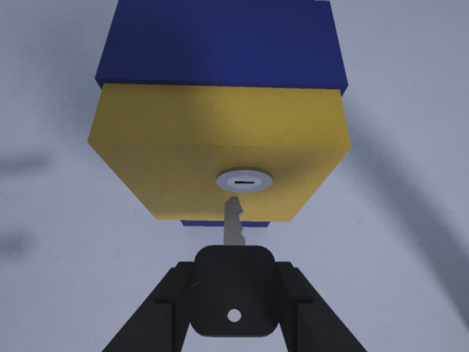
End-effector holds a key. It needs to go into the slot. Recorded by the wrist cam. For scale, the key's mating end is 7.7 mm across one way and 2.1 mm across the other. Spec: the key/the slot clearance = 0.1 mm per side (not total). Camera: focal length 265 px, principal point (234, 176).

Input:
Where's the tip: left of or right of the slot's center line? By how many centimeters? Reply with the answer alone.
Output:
0.37 cm left

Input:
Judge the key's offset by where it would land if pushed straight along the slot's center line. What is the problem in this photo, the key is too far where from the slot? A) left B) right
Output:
A

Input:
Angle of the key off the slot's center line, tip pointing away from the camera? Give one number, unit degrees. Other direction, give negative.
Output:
15.4

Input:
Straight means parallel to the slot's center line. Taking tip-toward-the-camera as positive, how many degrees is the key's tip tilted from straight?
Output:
-15.4 degrees

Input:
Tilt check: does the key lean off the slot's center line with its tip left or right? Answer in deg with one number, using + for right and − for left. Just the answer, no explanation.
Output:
-0.5
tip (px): (234, 197)
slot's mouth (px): (244, 182)
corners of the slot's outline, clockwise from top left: (234, 181), (254, 181), (253, 183), (234, 183)
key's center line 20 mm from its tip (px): (234, 245)
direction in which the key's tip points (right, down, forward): [0.00, -0.76, 0.64]
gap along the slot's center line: 0.65 cm
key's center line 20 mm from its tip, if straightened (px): (234, 250)
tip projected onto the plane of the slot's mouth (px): (235, 182)
